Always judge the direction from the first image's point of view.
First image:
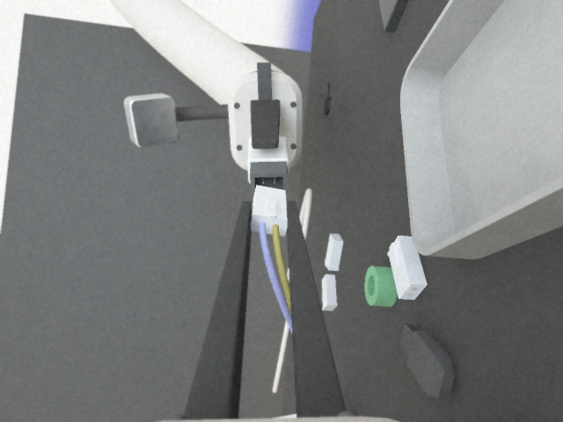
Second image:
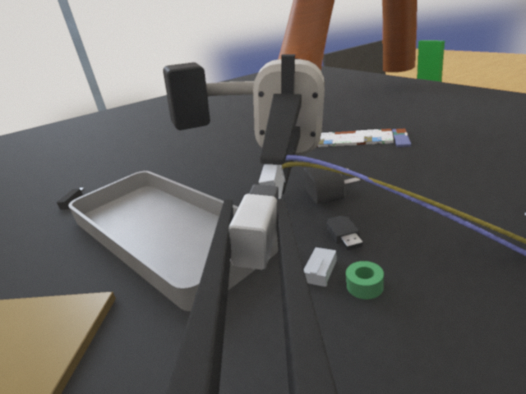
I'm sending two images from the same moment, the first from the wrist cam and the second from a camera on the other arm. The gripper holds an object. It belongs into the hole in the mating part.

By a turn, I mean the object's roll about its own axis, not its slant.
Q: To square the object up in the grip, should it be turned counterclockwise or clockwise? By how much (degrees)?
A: 13° counterclockwise

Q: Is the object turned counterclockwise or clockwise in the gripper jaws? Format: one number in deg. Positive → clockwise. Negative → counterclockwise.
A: 13
